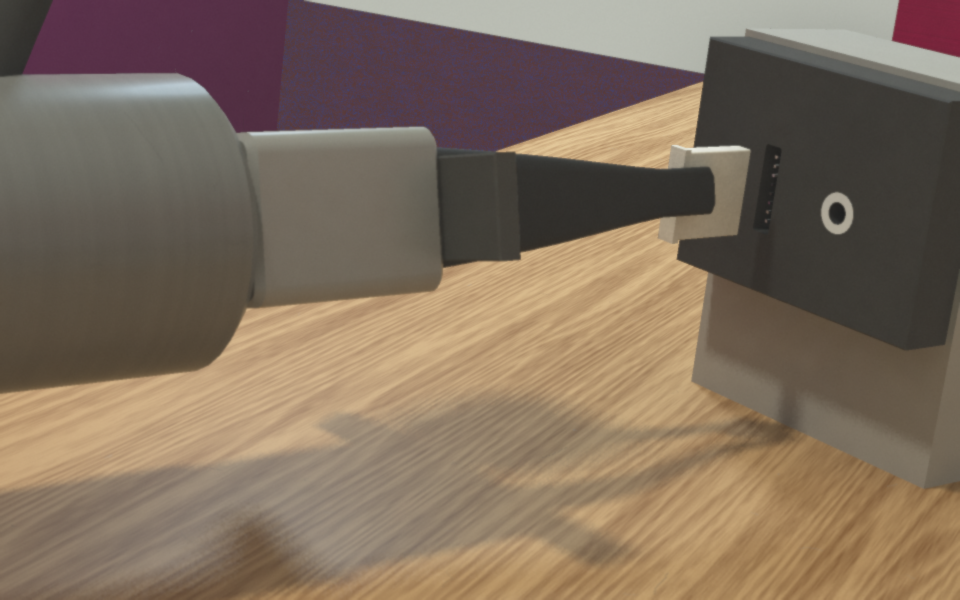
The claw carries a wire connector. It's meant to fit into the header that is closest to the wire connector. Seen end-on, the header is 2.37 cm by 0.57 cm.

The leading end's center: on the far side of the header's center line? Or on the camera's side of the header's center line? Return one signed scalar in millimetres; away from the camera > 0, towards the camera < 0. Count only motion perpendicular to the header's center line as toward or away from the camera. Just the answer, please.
0
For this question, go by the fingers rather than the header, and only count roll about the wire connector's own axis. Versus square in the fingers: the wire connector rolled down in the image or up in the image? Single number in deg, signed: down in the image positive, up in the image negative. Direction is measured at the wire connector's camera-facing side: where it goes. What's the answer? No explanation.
16
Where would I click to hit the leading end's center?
(737, 190)
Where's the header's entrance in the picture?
(767, 189)
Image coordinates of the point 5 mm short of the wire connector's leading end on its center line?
(724, 191)
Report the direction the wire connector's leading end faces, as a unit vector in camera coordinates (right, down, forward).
[0.79, -0.08, 0.61]
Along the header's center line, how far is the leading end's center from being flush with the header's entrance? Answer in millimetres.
11 mm
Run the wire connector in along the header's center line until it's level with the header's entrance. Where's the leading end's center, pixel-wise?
(767, 188)
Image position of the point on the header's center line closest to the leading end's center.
(737, 191)
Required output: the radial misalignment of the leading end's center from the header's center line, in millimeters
0
